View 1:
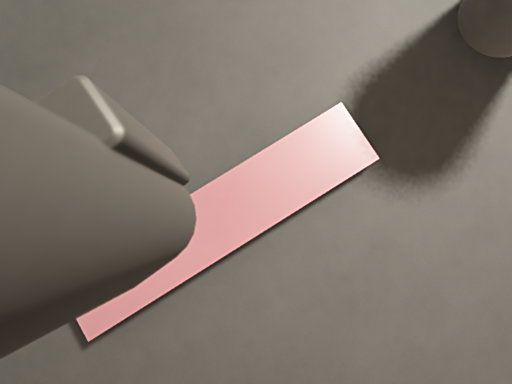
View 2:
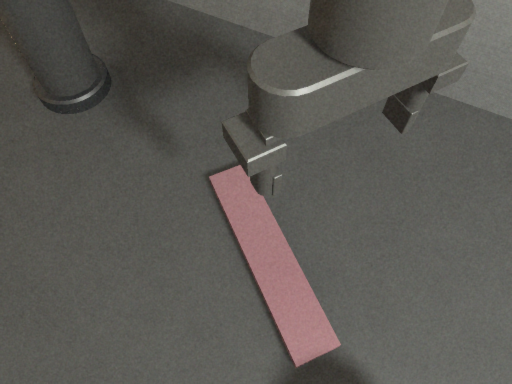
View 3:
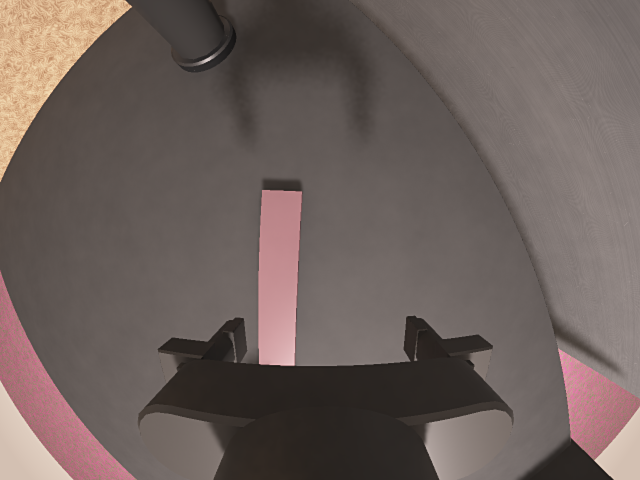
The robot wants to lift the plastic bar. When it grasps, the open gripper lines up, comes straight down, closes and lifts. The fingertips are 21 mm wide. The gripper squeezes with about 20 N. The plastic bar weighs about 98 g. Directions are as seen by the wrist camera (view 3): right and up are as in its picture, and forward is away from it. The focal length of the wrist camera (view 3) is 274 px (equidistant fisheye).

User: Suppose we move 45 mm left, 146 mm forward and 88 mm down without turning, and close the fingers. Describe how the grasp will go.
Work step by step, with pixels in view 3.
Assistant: Open fingertips: [245, 360] and [327, 362]
Their height above the table: 7 mm
Way in: clear.
The fingers overlap it by 6 mm from their tips.
Width at the pads: 42 mm
Once gripped, the pads press on it head-on.
Weight: about 98 g
Center of mass: [278, 284], 97 mm horizontally from the middle of where it's gripped
The pads can hold that.
Answer: It's held firmly, and lifts cleanly.
